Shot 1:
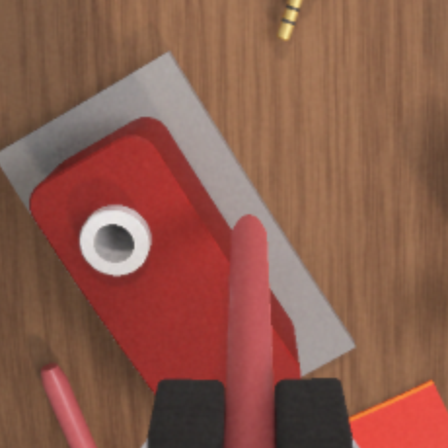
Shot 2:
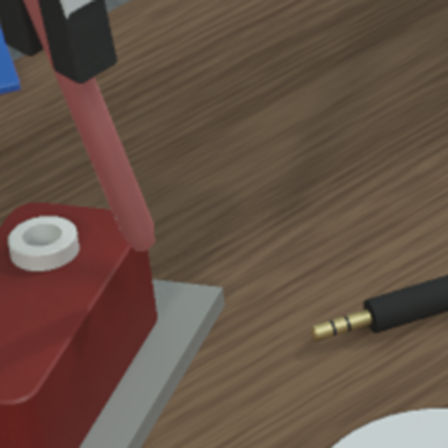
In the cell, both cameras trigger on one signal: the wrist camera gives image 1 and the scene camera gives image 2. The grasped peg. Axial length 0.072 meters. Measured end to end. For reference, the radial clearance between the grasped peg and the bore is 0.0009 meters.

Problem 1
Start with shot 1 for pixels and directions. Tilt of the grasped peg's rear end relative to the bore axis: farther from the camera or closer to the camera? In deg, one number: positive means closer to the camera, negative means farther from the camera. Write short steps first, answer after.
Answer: Leading end at (248, 225)
50 mm back along its center line: (249, 382)
If it were straight, that would be at (250, 321)
The difference has a component of 63.1 px farther from the camera
At about 5.88 px/mm, that's 63.1 / 5.88 = 10.7 mm
Its rear end leans asin(10.7 / 50) = 12° that way, so its leading end points closer to the camera
Answer: -12
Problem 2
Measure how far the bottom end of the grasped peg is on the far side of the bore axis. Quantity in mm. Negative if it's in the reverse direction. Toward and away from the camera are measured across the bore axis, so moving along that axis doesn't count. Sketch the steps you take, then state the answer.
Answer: Shot 1: leading end at (248, 225), bore at (113, 243)
Shot 2: leading end at (143, 243), bore at (42, 234)
Let g be the gap along the axis, d the offset away from shot 1's camera, and s the offset to the right in shot 1
s ≈ 26.6 mm
In shot 1 it looks -15.8 mm out along the axis: 0.35 g + 0.92 d - 0.2 s = -15.8
In shot 2 it looks -5.5 mm out along the axis: 0.84 g - 0.15 d - 0.52 s = -5.5
Solving: g = 7.4 mm, d = -14.2 mm
Answer: -14.2
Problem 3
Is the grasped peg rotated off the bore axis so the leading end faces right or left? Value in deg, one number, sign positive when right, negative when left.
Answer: -3
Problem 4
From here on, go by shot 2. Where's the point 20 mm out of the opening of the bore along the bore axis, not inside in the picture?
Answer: (29, 159)
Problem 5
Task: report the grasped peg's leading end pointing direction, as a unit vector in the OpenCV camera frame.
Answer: [0.33, 0.68, 0.65]
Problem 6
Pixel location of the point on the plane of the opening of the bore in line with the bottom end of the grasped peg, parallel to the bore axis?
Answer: (147, 271)
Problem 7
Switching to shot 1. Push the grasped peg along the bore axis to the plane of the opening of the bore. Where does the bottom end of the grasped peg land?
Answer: (248, 215)
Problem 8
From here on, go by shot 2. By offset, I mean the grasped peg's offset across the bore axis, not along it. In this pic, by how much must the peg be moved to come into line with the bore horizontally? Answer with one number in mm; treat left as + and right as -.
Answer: +21.6 mm
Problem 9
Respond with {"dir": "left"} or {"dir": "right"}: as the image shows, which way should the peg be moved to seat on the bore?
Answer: {"dir": "left"}
